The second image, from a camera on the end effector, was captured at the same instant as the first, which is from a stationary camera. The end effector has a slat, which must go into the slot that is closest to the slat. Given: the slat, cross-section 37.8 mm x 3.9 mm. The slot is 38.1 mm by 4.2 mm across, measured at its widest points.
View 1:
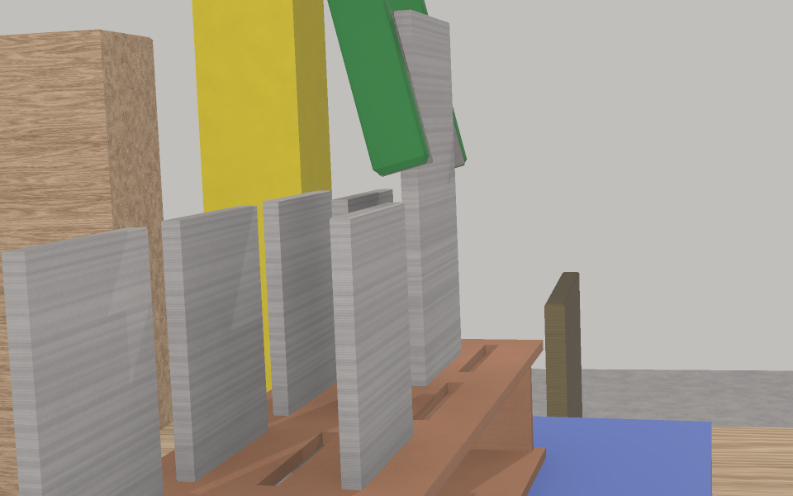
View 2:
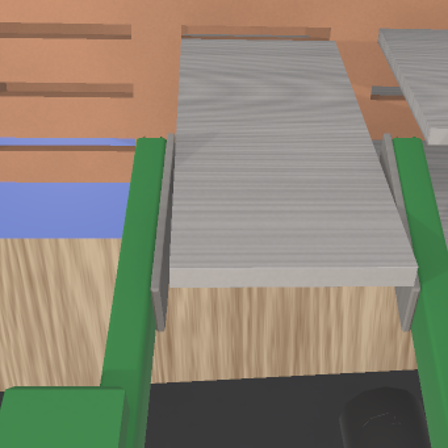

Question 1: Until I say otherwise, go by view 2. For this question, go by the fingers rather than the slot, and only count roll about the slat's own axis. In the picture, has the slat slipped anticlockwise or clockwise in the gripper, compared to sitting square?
clockwise

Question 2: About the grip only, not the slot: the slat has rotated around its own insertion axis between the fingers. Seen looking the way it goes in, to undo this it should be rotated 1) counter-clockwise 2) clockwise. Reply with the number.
1
